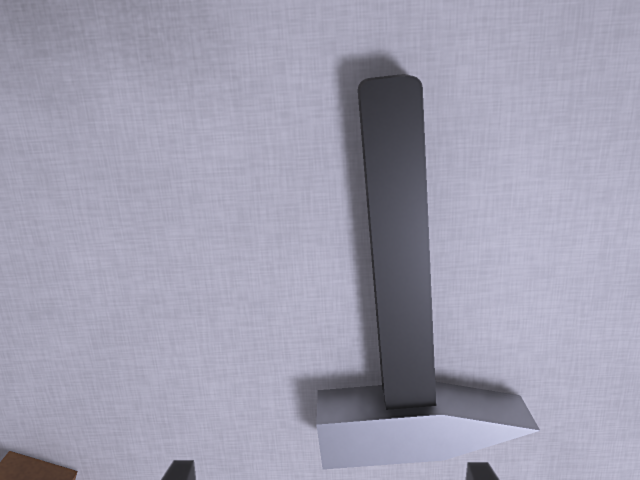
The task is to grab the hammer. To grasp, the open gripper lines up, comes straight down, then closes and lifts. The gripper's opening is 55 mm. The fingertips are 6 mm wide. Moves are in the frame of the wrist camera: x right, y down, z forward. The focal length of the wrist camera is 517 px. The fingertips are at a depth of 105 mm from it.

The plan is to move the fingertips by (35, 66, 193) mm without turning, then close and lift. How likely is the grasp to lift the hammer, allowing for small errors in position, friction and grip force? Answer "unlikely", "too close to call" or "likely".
unlikely

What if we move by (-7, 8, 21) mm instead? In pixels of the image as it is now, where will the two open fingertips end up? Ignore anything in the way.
(188, 464) and (414, 465)

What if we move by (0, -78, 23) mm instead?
(217, 115) and (439, 114)
